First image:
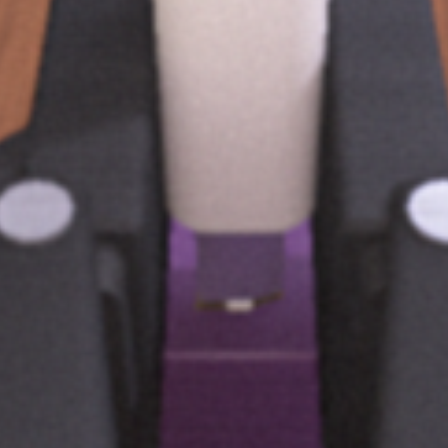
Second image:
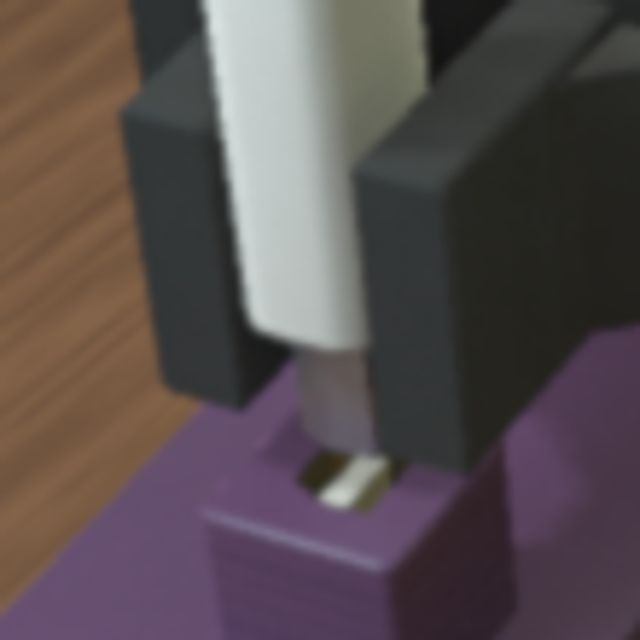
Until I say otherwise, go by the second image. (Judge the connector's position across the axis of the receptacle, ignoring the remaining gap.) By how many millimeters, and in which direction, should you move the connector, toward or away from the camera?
1.8 mm toward the camera
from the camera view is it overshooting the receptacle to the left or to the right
to the right
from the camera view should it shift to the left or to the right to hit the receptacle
to the left
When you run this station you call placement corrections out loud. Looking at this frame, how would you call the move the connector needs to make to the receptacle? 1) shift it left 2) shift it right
1
